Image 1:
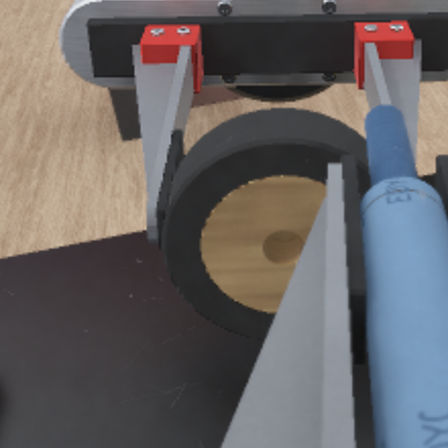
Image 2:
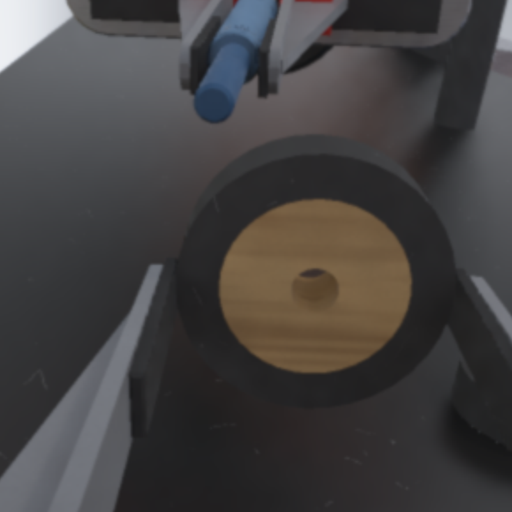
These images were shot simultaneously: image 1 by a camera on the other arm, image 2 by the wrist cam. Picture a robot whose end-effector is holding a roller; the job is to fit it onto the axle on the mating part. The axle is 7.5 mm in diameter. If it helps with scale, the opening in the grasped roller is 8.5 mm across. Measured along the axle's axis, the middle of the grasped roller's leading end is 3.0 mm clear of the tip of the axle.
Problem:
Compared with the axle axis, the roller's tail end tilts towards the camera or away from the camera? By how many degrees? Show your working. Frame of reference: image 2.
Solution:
Leading end at (310, 258)
10 mm back along its center line: (313, 279)
If it were straight, that would be at (309, 283)
The difference has a component of 4.1 px towards the camera
At about 4.88 px/mm, that's 4.1 / 4.88 = 0.8 mm
Its tail end leans asin(0.8 / 10) = 5° that way, so its leading end points away from the camera
Answer: 5° towards
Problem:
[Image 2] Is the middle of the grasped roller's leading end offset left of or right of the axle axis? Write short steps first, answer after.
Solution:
Leading end at (310, 258), axle at (213, 104)
Gap along the axis ≈ 3.0 mm
Pushed straight on, it lands at (310, 251)
Its miss has a component of 120.7 px right
Scale that way ≈ 5.31 px/mm
Offset = 120.7 / 5.31 = 22.7 mm
Answer: right
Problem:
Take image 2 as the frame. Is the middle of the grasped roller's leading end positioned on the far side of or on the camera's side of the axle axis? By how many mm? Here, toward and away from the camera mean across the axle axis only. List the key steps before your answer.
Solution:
Image 2: leading end at (310, 258), axle at (213, 104)
Image 1: leading end at (283, 248), axle at (384, 122)
Let g be the gap along the axis, d the offset away from image 2's camera, and s the offset to the right in image 2
s ≈ 22.7 mm
In image 2 it looks 18.2 mm out along the axis: 0.29 g + 0.92 d - 0.27 s = 18.2
In image 1 it looks -21.4 mm out along the axis: 0.36 g - 0.93 d + 0.06 s = -21.4
Solving: g = 2.8 mm, d = 25.6 mm
Answer: 25.6 mm to the far side
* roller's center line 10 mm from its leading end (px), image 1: (283, 221)
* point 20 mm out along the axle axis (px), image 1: (378, 88)
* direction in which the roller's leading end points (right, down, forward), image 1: [0.06, 0.47, -0.88]
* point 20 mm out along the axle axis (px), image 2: (197, 139)
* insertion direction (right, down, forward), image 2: [0.08, -0.46, 0.88]
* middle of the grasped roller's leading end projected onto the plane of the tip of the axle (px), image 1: (283, 255)
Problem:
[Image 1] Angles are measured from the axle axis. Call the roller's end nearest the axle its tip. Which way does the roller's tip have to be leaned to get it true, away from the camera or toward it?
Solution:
Toward
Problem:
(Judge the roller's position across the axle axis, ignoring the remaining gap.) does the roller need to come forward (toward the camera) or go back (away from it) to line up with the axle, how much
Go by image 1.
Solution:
forward, 27.9 mm
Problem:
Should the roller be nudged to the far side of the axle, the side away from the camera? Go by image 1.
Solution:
No
